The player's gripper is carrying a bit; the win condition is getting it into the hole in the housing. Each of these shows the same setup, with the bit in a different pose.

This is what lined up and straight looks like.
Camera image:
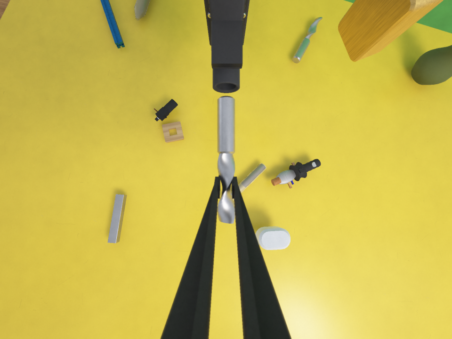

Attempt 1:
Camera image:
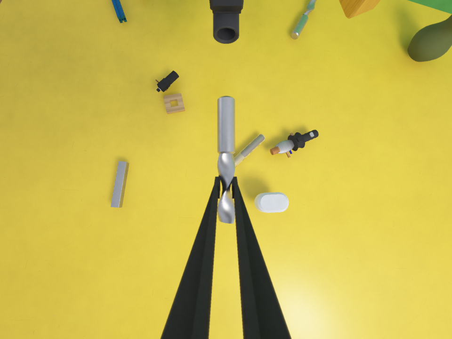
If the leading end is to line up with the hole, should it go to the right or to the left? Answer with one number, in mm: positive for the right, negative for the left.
0
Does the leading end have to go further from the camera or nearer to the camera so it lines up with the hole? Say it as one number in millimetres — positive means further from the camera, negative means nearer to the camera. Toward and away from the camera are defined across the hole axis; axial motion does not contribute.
6

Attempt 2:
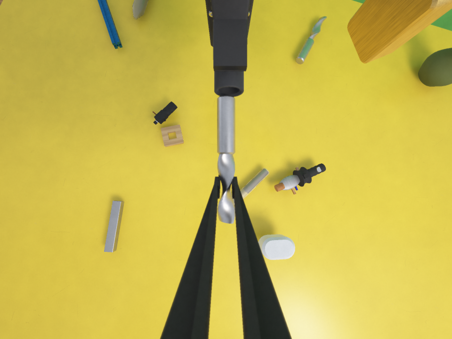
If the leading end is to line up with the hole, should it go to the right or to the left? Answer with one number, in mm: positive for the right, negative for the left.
2
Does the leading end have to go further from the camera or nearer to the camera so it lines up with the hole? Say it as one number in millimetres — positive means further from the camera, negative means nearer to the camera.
-7

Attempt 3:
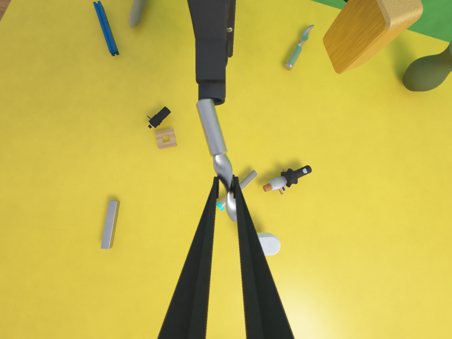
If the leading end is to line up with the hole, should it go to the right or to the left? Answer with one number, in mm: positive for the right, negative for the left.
5
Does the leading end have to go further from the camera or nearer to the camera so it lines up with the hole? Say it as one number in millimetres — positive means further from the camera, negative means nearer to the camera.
5
